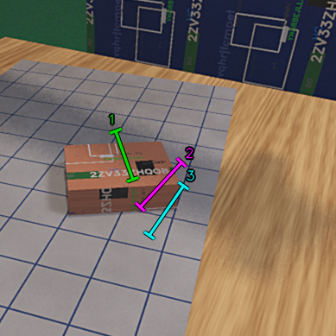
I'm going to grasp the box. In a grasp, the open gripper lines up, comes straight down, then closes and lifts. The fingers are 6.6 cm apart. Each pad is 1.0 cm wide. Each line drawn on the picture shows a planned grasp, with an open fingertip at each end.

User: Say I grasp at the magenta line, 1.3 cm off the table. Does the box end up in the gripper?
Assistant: No.
